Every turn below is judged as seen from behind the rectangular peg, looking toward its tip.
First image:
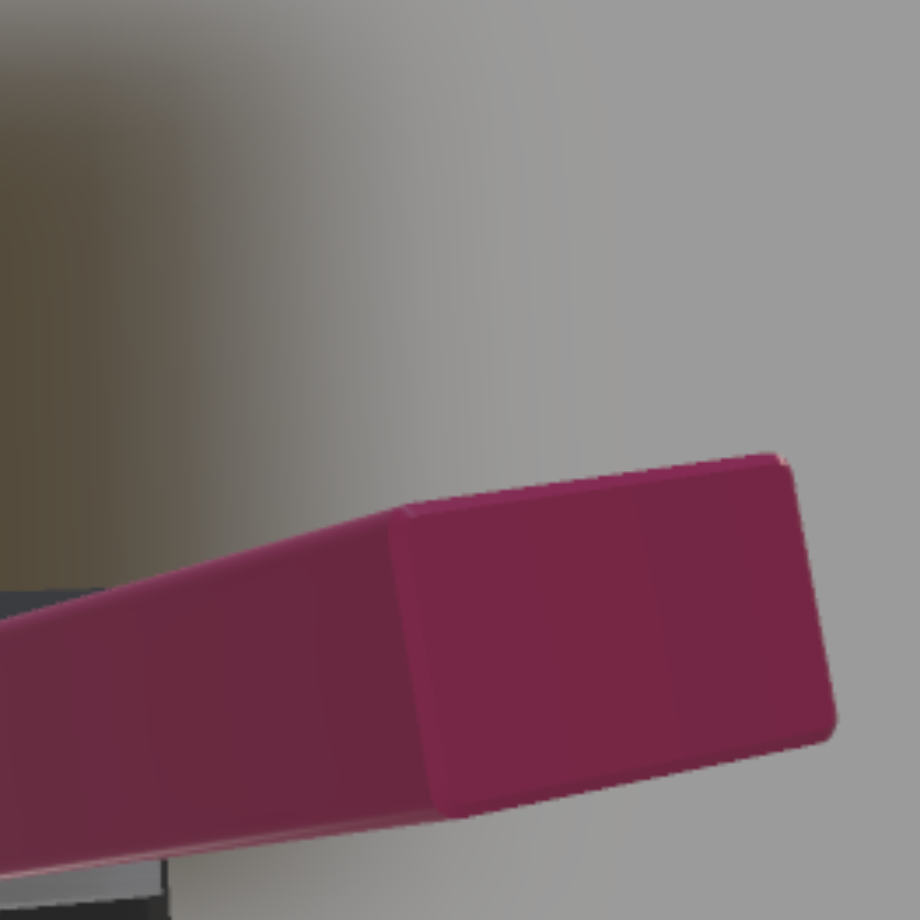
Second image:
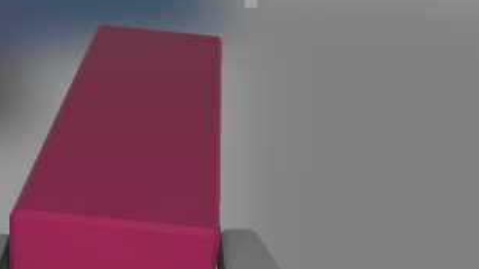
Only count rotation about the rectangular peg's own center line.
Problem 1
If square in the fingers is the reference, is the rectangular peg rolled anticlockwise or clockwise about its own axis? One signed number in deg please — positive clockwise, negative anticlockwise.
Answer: 6

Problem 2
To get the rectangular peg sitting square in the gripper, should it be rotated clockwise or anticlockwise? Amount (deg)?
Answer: anticlockwise, 6°
